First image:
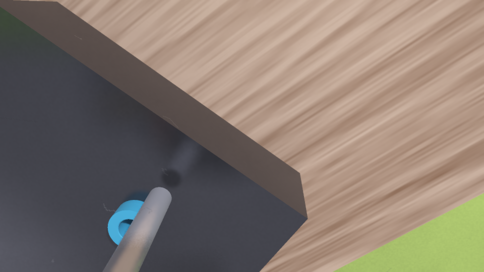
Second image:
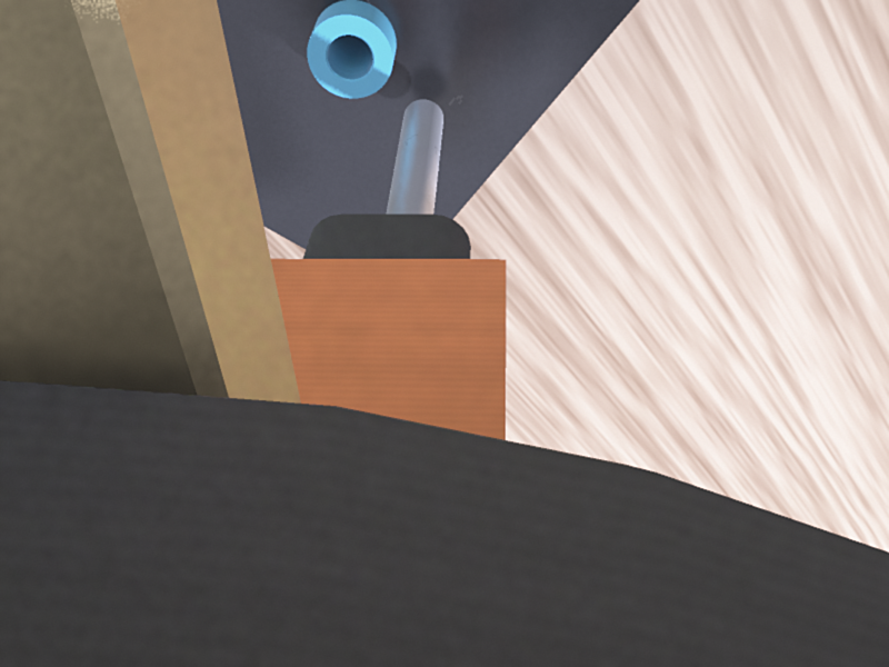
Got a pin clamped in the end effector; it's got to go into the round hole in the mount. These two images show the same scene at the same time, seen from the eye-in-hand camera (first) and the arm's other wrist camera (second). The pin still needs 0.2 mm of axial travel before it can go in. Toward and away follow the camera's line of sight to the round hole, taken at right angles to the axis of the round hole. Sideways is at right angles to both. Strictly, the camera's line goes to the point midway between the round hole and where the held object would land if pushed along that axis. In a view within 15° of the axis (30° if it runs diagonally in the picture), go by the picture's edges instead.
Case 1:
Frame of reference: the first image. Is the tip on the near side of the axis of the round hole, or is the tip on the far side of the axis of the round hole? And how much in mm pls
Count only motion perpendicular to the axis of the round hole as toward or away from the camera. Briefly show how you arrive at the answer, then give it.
The first image: tip at (160, 197), round hole at (130, 230)
The second image: tip at (423, 118), round hole at (349, 58)
Let g be the gap along the axis, d the offset away from the first image's camera, and s the offset to the right in the first image
s ≈ 2.1 mm
In the first image it looks -10.0 mm out along the axis: 0.61 g + 0.79 d - 0.01 s = -10.0
In the second image it looks 12.1 mm across the axis (right is positive): -0.98 d - 0.19 s = 12.1
Solving: g = 0.2 mm, d = -12.8 mm
So: 12.8 mm to the near side
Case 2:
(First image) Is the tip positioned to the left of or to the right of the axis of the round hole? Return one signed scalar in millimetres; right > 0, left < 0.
2.1
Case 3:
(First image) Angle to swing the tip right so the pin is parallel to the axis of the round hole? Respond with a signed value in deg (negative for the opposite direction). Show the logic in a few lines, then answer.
Tip at (160, 197)
20 mm back along its center line: (134, 246)
If it were straight, that would be at (131, 245)
The difference has a component of 2.6 px right
At about 5.19 px/mm, that's 2.6 / 5.19 = 0.5 mm
Its tail end leans asin(0.5 / 20) = 1° that way, so its tip points left
So: 1
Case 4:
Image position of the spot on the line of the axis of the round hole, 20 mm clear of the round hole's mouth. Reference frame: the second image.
(328, 128)
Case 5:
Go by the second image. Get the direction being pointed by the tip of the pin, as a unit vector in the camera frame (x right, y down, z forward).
[0.05, -0.68, 0.73]
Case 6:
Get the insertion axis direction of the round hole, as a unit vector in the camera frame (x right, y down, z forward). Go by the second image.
[0.04, -0.66, 0.75]
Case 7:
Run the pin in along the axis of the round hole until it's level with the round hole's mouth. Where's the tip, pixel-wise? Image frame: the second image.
(423, 117)
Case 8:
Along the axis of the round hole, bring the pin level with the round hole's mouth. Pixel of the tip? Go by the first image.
(160, 197)
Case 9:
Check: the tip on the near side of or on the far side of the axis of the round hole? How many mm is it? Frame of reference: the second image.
5.9 mm to the far side
